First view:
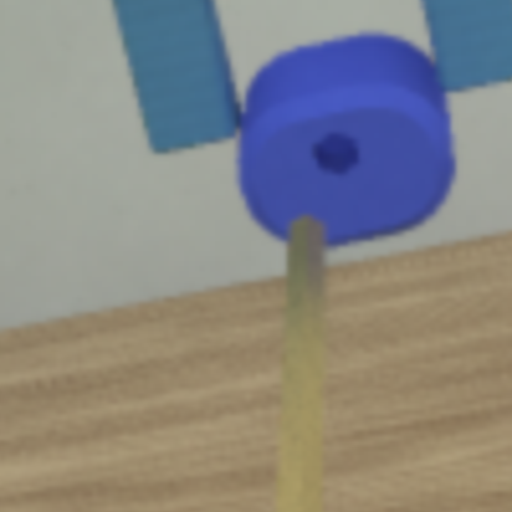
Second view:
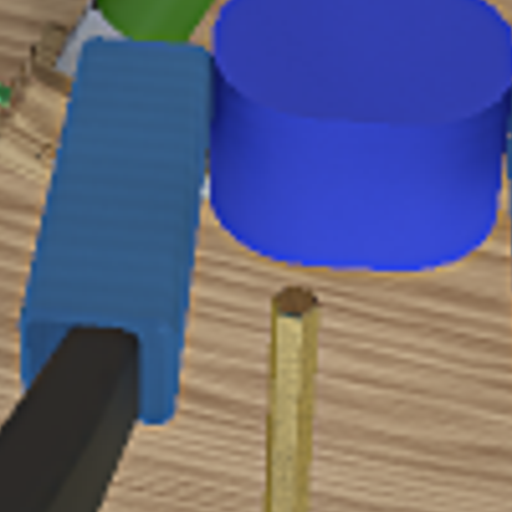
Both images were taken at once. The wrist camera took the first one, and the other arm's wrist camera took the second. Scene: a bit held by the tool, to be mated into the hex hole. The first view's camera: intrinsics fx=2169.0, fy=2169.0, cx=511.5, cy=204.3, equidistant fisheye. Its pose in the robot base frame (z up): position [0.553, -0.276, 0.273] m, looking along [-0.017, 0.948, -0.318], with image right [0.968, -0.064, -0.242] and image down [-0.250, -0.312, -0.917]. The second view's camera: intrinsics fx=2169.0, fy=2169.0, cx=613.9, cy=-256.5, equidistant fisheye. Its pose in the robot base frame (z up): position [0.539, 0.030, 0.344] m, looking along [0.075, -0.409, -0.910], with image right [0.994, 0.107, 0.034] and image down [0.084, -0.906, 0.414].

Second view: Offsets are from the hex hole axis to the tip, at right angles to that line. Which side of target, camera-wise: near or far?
Far.
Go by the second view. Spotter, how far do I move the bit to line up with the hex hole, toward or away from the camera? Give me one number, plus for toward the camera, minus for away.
+2.6 mm
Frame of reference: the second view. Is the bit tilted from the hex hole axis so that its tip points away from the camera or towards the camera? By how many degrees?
0°
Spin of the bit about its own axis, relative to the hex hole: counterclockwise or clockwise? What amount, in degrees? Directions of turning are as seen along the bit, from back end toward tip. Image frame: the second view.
Can't tell exactly from this view: probably between 45° clockwise and 12° clockwise. I'd look again from closer, or from another side.
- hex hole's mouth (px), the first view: x=336, y=153
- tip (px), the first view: x=306, y=232
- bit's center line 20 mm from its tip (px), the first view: x=303, y=331
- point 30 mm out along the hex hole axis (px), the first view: x=336, y=291
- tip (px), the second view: x=295, y=300
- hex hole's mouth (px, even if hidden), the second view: x=346, y=228
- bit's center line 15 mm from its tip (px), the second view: x=290, y=422
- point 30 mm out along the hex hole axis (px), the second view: x=329, y=479
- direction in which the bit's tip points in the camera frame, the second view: [0.13, -0.85, -0.51]
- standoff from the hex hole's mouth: 11.0 mm
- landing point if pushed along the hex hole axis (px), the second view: x=301, y=200
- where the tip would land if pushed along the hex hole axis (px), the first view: x=308, y=184
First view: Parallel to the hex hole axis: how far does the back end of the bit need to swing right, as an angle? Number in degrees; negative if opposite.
0
